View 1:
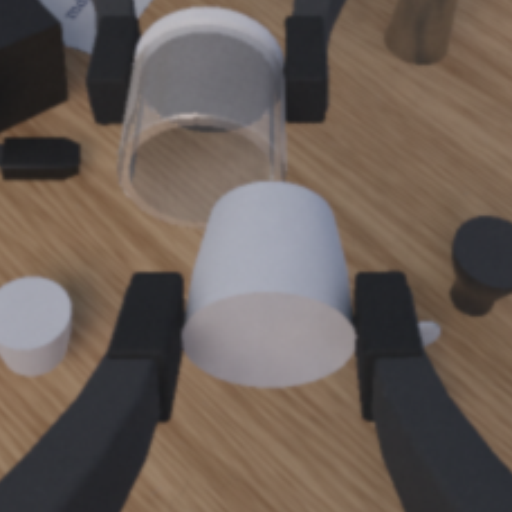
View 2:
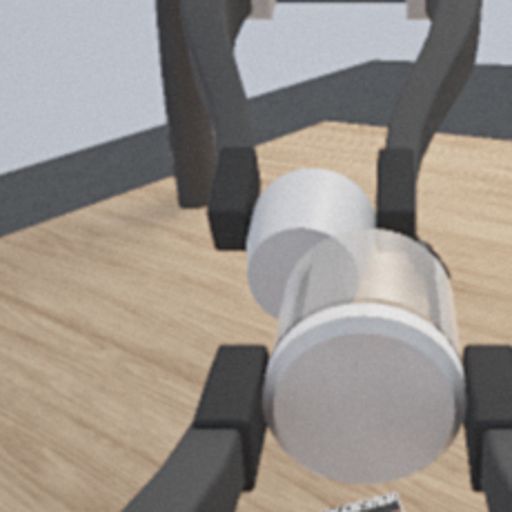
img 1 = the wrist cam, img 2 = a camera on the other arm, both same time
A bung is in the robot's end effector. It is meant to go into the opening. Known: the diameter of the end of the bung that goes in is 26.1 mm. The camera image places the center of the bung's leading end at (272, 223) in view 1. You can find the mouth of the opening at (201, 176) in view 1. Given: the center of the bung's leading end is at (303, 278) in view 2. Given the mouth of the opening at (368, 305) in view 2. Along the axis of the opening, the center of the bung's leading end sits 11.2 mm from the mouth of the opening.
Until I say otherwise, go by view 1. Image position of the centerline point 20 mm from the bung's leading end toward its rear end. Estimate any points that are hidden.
(269, 318)
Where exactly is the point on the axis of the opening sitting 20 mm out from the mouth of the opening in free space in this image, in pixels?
(194, 263)
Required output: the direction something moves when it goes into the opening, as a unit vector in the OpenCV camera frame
[-0.03, -0.71, 0.70]
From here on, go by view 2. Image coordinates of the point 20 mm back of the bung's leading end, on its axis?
(312, 235)
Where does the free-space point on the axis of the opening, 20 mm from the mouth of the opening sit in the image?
(370, 257)
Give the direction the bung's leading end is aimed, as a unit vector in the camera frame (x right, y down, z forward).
[-0.02, 0.41, -0.91]
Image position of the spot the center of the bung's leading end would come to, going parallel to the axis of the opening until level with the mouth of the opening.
(297, 306)
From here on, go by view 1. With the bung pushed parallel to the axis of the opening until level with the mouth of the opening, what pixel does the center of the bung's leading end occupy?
(272, 176)
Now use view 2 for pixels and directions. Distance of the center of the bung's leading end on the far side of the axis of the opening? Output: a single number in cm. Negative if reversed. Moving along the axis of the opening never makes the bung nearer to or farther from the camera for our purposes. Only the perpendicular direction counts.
0.19
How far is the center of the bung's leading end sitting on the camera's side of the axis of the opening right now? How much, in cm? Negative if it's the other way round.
-0.19
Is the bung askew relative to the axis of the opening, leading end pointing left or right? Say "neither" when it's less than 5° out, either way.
neither
